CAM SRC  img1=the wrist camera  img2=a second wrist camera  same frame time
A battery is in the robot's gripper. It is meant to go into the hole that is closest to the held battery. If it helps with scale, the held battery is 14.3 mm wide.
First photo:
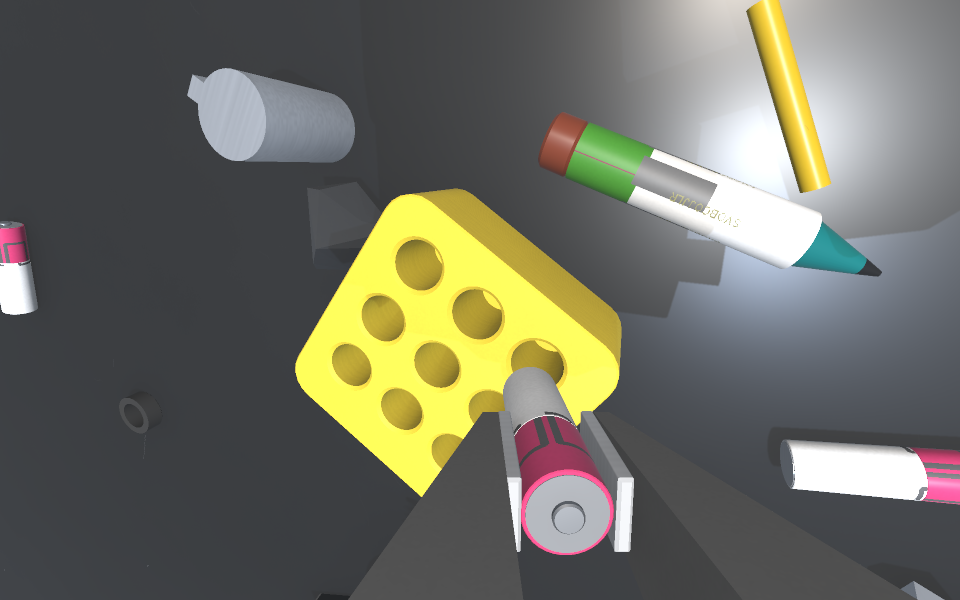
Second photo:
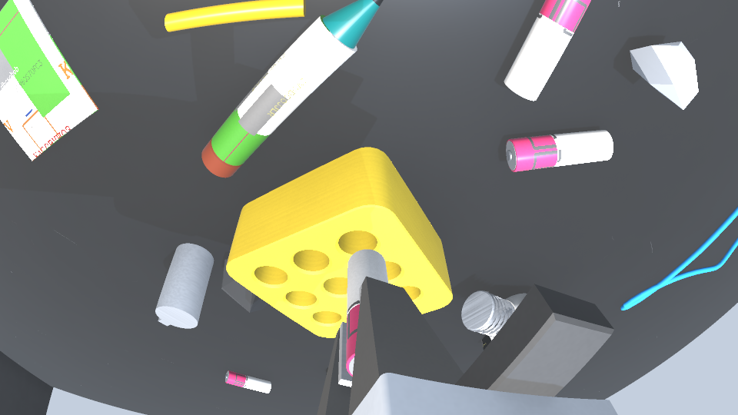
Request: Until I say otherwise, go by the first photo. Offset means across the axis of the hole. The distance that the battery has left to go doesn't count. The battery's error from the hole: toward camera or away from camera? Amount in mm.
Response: Away from camera, 3.2 mm.

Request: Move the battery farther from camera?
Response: No

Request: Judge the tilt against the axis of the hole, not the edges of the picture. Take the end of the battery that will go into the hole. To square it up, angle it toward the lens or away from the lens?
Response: Toward the lens

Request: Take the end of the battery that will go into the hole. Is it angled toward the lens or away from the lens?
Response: Away from the lens

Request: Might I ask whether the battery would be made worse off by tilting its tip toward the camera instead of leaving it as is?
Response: No

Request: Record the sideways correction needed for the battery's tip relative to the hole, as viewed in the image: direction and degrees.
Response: Right, 14.5°

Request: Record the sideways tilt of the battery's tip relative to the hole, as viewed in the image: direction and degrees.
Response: Left, 14.5°
